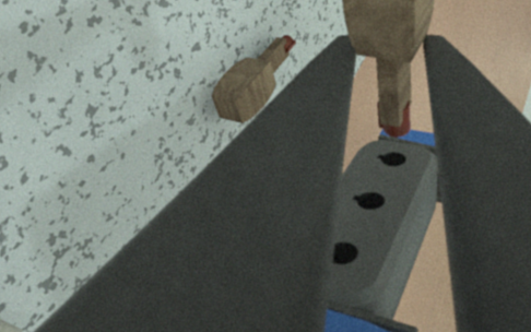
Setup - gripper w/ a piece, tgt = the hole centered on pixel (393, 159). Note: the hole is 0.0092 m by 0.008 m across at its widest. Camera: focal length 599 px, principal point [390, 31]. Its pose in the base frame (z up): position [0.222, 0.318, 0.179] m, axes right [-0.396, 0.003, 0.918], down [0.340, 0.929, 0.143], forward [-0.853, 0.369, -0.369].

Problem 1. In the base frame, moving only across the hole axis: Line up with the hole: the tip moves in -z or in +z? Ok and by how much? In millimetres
-z, 7.2 mm

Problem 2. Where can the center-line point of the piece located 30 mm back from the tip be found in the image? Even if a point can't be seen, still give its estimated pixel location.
[392, 33]

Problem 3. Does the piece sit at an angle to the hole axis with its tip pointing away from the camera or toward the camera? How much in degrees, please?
away, 8°

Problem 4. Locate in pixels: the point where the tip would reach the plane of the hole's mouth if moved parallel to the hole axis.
[396, 191]

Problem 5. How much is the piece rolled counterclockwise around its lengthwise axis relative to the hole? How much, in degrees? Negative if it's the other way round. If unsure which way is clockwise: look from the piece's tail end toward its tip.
-1

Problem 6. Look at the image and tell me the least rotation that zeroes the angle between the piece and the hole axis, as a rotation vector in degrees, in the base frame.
[1, 0, -8]

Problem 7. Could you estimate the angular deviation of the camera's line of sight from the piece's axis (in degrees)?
51°

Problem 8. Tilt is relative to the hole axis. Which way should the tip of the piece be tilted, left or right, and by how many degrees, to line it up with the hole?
Left, 2 degrees

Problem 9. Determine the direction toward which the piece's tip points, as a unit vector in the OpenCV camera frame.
[0.04, 0.87, 0.49]

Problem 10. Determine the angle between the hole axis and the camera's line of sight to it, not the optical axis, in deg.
56°

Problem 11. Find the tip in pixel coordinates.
[396, 128]

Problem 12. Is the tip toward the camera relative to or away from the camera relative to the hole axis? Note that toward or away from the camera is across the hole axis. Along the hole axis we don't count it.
toward

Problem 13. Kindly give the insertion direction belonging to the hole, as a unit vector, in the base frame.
[0.00, 1.00, 0.00]
